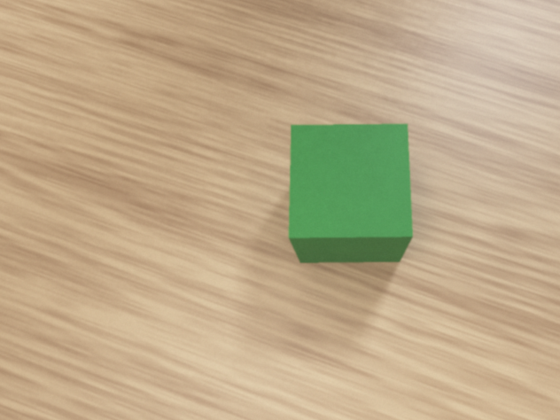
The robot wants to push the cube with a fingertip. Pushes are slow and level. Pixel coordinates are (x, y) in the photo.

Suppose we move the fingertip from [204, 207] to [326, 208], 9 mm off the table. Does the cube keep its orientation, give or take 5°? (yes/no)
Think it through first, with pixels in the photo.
In the photo, it goes mostly right.
The center of mass is at [349, 198]. Projected to the push's height, it's at [349, 208].
The push's line passes through the center of mass.
Pushing right, through the center of mass, slides it with almost no turn.
Answer: yes
